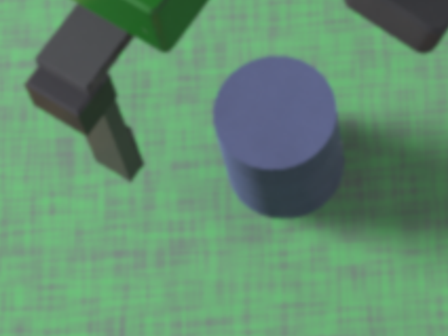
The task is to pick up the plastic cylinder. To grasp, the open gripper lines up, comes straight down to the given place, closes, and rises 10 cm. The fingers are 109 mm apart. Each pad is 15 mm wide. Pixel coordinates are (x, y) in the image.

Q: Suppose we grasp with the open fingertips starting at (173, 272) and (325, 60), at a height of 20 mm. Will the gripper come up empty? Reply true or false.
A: false
